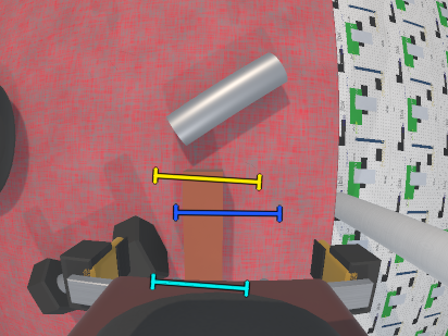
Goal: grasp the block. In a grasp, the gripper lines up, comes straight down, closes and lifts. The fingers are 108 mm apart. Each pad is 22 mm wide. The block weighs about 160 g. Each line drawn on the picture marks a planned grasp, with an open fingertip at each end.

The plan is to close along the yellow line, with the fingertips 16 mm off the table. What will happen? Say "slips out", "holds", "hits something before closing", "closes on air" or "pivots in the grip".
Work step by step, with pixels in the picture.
Open fingertips: (155, 175) and (259, 182)
Way in: clear.
The fingers overlap it by 27 mm from their tips.
Width at the pads: 38 mm
Once gripped, the pads press on it head-on.
Weight: about 160 g
Center of mass: (204, 224), 50 mm horizontally from the middle of where it's gripped
The pads can hold that.
Answer: holds
